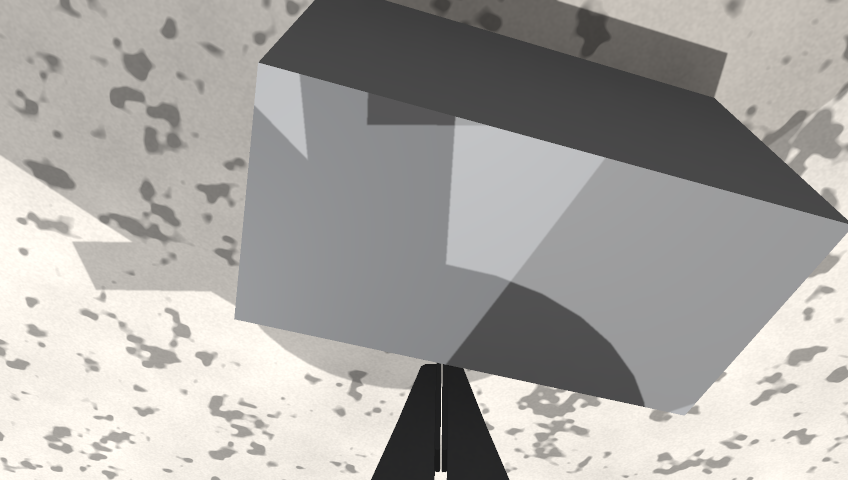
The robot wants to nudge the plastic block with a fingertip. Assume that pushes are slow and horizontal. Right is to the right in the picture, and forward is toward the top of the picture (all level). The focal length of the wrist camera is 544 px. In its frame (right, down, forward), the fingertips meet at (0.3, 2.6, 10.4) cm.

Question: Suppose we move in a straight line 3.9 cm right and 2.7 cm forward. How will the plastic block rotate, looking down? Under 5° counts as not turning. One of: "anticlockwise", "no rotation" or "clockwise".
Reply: anticlockwise

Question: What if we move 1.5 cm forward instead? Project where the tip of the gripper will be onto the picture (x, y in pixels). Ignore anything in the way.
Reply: (443, 318)

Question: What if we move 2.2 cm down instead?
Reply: (442, 299)
